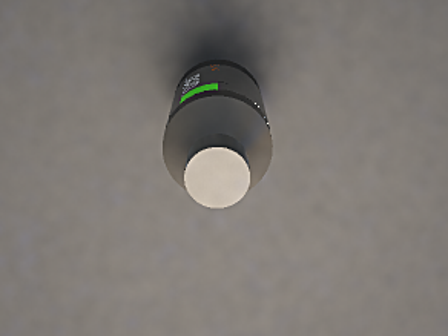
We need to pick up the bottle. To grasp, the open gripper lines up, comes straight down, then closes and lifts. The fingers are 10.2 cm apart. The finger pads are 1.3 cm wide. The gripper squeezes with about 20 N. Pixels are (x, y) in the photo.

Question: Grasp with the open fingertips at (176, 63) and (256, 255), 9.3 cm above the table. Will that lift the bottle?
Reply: Yes.
